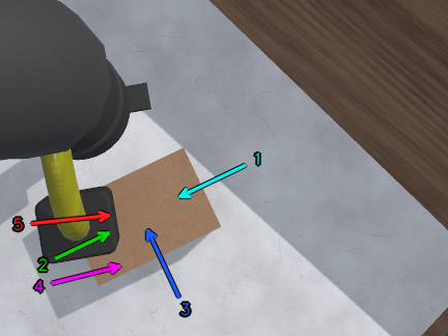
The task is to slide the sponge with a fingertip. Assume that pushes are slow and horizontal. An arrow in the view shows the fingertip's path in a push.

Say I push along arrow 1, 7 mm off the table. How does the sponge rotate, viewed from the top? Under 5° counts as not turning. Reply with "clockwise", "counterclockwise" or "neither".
neither
